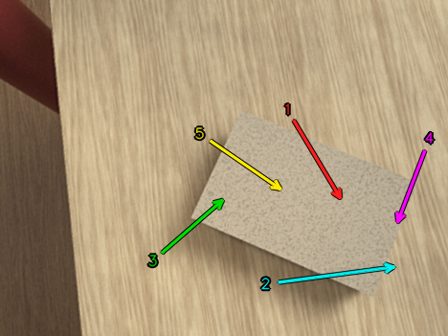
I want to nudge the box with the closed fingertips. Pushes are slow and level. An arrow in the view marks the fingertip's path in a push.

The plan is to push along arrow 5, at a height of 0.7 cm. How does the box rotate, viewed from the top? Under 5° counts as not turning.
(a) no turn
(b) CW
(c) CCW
a
